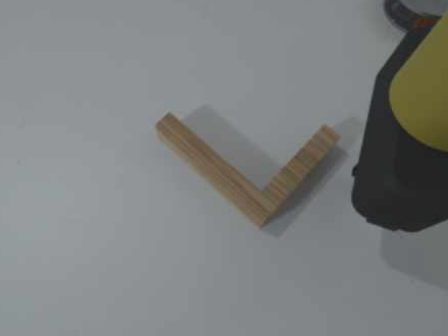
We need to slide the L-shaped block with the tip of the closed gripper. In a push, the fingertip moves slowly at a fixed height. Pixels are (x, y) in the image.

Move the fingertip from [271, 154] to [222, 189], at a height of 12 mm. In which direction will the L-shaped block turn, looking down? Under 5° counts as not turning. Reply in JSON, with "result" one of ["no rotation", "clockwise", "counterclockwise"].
{"result": "no rotation"}
